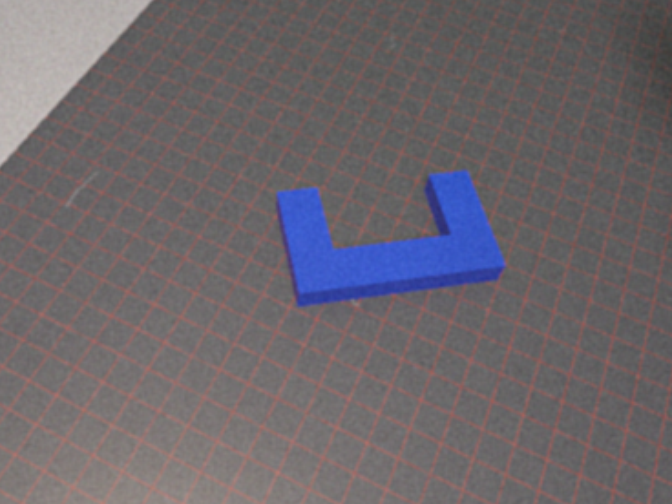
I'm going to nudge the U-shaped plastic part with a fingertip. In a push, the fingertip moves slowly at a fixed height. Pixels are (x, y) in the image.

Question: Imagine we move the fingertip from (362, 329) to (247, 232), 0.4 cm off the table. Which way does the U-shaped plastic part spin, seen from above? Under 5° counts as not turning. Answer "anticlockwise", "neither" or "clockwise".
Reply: clockwise
